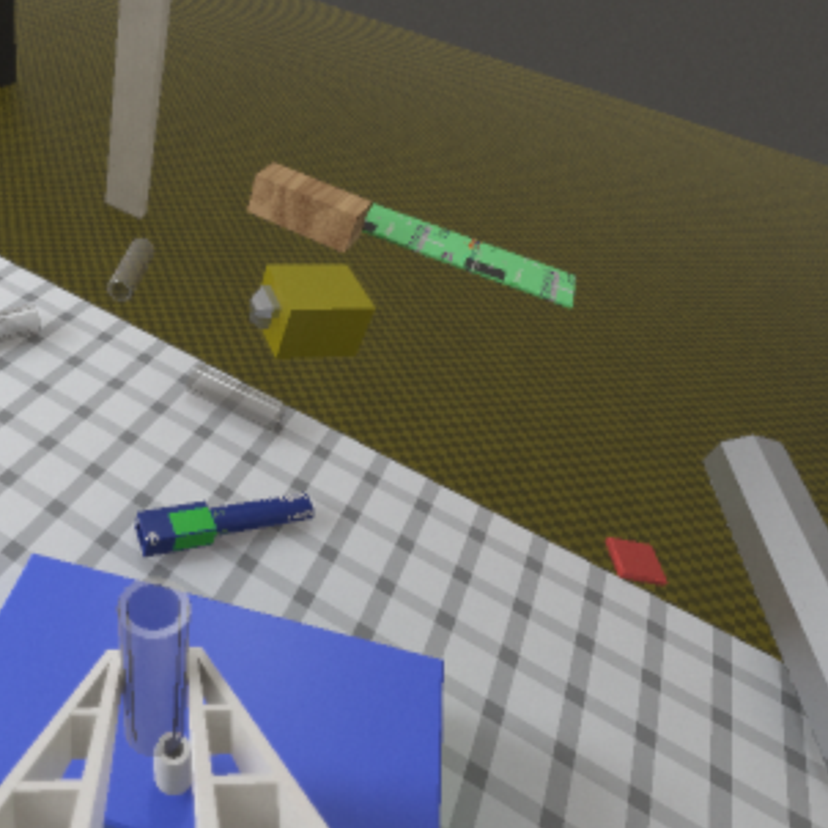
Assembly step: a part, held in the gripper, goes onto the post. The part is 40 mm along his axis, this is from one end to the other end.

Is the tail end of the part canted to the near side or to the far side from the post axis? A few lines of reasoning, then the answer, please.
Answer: If it were straight, the part would be seen about 23° from end-on
It's seen about 28° from end-on
Its tail end leans 28 - 23 = 5° to the far side, so its leading end points to the near side
Answer: far side
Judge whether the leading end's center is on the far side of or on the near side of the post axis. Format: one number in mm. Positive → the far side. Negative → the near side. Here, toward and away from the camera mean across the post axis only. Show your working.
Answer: Leading end at (154, 727), post at (173, 748)
Gap along the axis ≈ 10.1 mm
Pushed straight on, it lands at (155, 747)
Its miss has a component of 1.3 px to the far side
Scale that way ≈ 4.84 px/mm
Offset = 1.3 / 4.84 = 0.3 mm
Answer: +0.3
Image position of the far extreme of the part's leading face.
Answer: (153, 699)
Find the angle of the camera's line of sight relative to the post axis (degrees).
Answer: 22
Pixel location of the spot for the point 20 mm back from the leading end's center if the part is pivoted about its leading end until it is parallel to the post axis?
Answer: (151, 680)
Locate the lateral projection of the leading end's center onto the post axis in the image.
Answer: (173, 727)
